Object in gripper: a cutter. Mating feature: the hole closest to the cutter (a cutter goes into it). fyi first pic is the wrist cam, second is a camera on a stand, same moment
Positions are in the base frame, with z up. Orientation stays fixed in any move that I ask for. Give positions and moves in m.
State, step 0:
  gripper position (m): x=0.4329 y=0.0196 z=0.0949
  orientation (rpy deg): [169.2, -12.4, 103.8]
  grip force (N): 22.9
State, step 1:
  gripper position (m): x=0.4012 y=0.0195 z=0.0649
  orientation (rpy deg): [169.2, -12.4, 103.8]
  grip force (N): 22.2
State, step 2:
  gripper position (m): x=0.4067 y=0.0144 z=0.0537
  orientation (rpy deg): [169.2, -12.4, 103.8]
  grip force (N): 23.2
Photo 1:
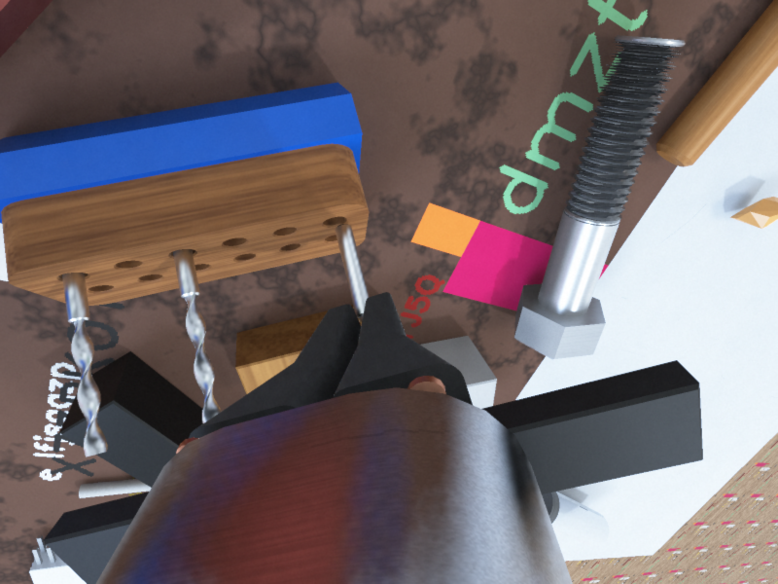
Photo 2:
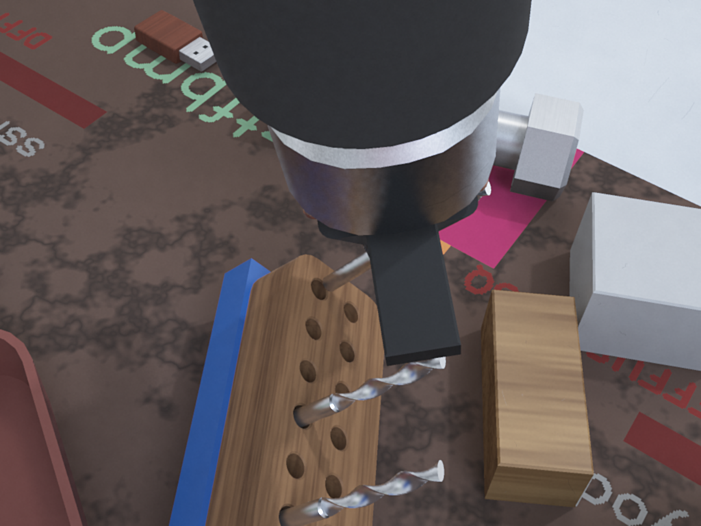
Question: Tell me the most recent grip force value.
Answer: 23.2 N
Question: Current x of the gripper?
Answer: 0.4067
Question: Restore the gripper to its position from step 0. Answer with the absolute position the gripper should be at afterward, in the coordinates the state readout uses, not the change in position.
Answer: x=0.4329 y=0.0196 z=0.0949
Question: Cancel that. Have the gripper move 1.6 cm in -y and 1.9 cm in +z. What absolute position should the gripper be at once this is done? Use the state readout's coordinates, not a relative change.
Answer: x=0.4067 y=-0.0016 z=0.0727
